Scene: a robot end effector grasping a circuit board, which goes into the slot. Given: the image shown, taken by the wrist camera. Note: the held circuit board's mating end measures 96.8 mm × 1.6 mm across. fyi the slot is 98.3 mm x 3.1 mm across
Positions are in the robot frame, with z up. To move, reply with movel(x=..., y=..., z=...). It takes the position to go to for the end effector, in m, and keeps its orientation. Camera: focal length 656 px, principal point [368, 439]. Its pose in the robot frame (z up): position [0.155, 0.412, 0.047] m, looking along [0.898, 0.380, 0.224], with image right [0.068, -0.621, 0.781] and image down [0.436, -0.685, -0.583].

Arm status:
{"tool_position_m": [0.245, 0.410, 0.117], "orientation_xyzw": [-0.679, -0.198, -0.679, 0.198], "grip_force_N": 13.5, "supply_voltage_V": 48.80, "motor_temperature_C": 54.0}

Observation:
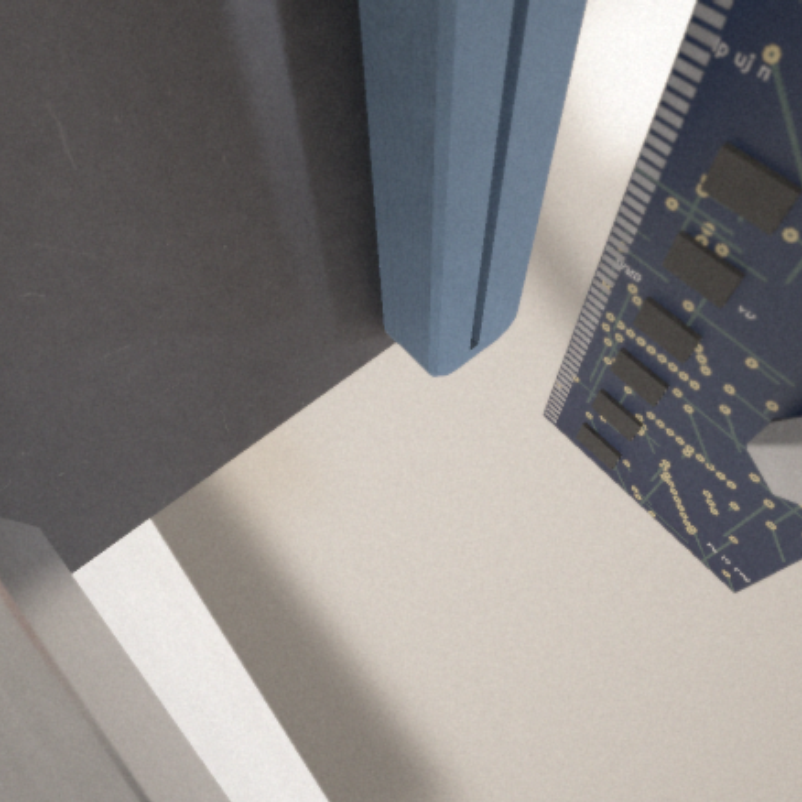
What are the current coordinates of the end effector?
[0.245, 0.410, 0.117]

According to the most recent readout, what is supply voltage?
48.80 V

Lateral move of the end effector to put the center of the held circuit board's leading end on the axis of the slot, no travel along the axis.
movel(x=0.244, y=0.410, z=0.117)
